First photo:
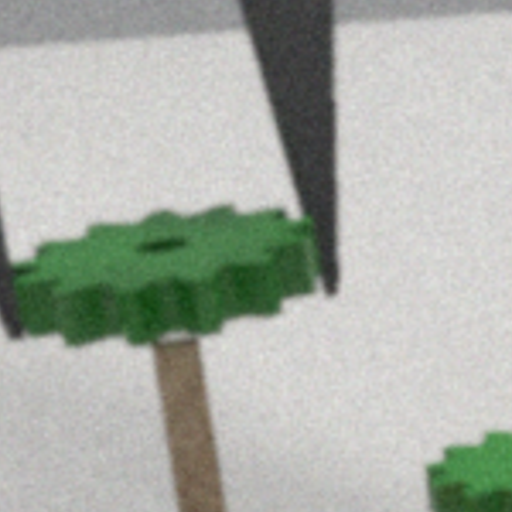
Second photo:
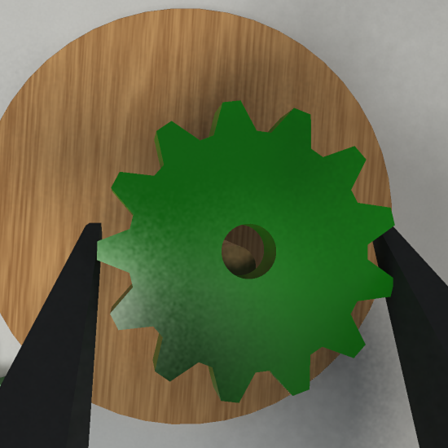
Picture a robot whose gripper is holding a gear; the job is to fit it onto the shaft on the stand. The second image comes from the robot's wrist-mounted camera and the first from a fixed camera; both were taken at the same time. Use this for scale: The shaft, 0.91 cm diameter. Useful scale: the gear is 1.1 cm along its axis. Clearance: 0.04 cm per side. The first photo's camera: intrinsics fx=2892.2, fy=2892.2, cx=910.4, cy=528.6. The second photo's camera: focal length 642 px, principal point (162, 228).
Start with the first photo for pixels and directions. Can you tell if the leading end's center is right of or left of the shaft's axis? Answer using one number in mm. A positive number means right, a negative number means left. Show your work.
Leading end at (172, 300), shaft at (175, 343)
Gap along the axis ≈ 9.1 mm
Pushed straight on, it lands at (180, 348)
Its miss has a component of 4.4 px right
Scale that way ≈ 5.55 px/mm
Offset = 4.4 / 5.55 = 0.8 mm
So: 0.8
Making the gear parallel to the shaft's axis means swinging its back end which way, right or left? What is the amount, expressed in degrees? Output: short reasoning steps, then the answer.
Leading end at (172, 300)
10 mm back along its center line: (162, 248)
If it were straight, that would be at (164, 247)
The difference has a component of 1.4 px left
At about 5.64 px/mm, that's 1.4 / 5.64 = 0.2 mm
Its back end leans asin(0.2 / 10) = 1° that way, so its leading end points right
So: 1° right
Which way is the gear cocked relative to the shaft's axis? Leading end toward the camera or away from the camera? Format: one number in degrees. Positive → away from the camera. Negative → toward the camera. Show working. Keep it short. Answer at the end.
If it were straight, the gear would be seen about 77° from end-on
It's seen about 74° from end-on
Its back end leans 77 - 74 = 3° toward the camera, so its leading end points away from the camera
So: 3
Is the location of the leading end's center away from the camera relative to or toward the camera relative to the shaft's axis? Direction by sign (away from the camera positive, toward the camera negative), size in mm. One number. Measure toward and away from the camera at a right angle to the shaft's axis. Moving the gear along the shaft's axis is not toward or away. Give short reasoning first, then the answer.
Leading end at (172, 300), shaft at (175, 343)
Gap along the axis ≈ 9.1 mm
Pushed straight on, it lands at (180, 348)
Its miss has a component of 5.6 px toward the camera
Scale that way ≈ 1.34 px/mm
Offset = 5.6 / 1.34 = 4.2 mm
So: -4.2
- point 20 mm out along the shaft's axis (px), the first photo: (158, 238)
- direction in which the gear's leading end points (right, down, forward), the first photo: [0.09, 0.92, 0.38]
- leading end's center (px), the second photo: (238, 249)
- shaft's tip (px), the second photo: (234, 267)
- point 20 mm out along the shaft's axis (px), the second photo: (249, 277)
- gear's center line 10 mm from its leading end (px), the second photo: (248, 251)
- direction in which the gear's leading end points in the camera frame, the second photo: [-0.05, 0.01, 1.00]
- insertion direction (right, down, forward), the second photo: [-0.02, -0.03, 1.00]
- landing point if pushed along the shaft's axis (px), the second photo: (232, 247)
